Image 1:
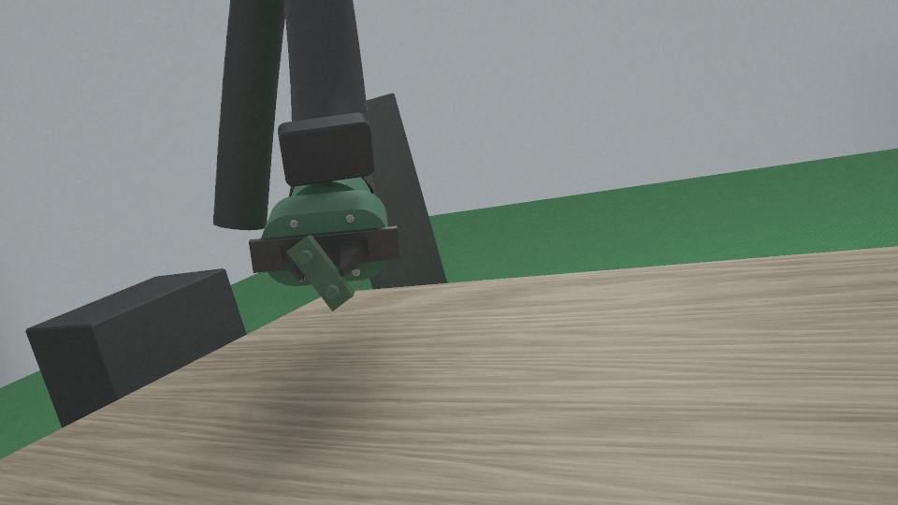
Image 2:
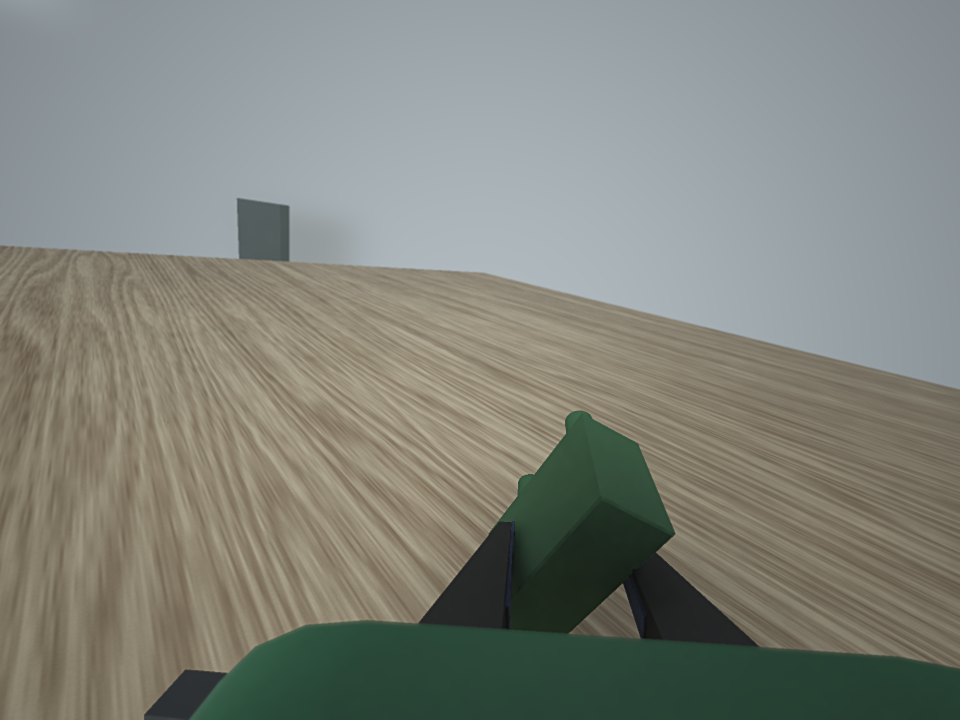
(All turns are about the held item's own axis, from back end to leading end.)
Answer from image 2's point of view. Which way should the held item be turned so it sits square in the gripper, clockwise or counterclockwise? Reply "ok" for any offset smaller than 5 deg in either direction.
counterclockwise

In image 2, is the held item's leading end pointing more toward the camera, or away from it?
away
